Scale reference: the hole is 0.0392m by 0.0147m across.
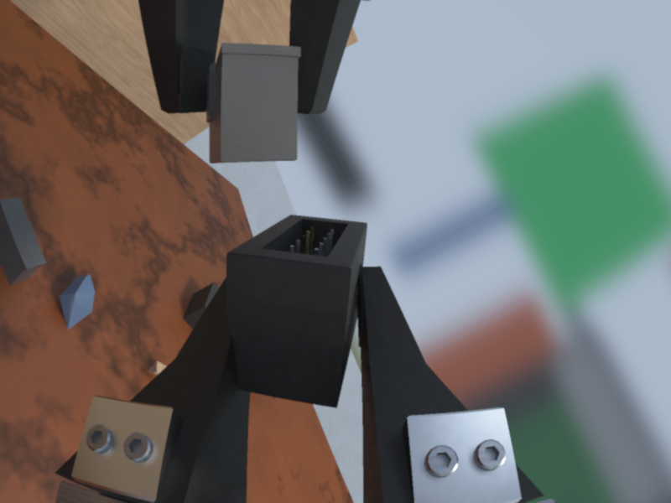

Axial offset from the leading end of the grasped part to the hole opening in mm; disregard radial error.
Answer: 18 mm
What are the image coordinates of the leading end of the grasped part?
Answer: (244, 162)
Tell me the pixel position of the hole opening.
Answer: (312, 233)
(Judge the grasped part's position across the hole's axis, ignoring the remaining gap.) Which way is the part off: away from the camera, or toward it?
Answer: toward
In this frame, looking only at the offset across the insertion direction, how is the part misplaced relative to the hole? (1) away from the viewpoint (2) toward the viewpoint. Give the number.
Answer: 2
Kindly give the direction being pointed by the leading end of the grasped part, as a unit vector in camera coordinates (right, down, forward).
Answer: [-0.01, 0.97, 0.24]
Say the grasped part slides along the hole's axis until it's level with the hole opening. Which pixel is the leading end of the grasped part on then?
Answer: (241, 235)
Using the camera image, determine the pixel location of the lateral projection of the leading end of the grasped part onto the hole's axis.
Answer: (317, 165)
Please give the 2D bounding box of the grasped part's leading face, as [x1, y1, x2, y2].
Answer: [209, 160, 297, 163]
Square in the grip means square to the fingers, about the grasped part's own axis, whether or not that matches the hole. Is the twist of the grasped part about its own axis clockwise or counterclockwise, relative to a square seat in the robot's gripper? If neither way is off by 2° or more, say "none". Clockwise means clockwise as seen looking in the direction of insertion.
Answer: Counterclockwise
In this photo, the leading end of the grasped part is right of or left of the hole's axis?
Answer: Left
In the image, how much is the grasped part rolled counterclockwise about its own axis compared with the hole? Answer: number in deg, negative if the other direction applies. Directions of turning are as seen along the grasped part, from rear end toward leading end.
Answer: 31
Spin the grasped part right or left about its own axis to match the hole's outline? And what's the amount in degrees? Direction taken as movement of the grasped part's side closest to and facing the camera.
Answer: Left, 31°
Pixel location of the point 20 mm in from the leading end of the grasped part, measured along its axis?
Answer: (244, 79)
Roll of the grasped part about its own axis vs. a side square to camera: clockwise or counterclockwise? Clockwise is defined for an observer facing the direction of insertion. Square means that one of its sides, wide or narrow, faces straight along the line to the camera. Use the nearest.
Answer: Counterclockwise
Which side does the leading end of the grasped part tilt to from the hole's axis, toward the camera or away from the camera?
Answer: Toward
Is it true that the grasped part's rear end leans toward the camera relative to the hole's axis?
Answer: No
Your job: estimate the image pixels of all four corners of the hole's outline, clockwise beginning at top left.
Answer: (260, 248), (302, 218), (348, 223), (327, 256)
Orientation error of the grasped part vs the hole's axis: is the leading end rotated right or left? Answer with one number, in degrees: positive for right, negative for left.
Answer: 4
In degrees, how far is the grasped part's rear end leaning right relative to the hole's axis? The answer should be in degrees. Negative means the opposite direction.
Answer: -4
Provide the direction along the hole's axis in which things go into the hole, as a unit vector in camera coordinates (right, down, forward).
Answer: [-0.08, 0.96, 0.26]
